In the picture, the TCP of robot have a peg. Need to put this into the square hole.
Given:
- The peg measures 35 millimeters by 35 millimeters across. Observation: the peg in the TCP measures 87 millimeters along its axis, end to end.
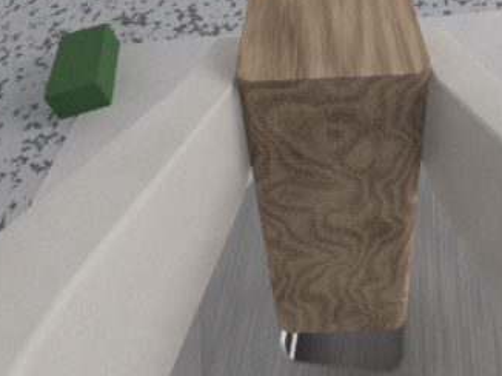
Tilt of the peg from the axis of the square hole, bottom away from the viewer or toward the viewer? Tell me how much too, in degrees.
Toward, 4°
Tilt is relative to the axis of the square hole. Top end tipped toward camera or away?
away
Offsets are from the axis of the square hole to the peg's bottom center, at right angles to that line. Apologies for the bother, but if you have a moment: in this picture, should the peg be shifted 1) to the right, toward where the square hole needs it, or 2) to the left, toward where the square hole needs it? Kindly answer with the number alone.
2
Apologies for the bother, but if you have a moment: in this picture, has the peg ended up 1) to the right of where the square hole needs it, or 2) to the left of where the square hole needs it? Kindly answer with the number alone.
1
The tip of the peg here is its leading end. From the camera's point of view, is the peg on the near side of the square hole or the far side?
The near side.
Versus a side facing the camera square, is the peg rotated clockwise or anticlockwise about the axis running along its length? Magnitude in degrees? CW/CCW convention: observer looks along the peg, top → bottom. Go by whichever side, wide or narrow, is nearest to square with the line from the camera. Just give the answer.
Anticlockwise, 1°
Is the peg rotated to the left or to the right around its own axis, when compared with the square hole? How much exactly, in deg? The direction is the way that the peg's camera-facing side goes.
Right, 10°
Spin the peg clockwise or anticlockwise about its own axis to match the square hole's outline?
Clockwise
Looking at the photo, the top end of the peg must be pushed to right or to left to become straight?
left
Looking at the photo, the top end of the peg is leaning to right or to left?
right
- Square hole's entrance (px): [346, 299]
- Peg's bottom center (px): [338, 267]
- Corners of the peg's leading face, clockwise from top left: [281, 216], [390, 212], [408, 328], [276, 334]
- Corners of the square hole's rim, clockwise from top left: [301, 239], [404, 246], [402, 372], [280, 358]
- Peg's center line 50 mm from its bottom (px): [334, 148]
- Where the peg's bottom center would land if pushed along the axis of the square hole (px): [352, 309]
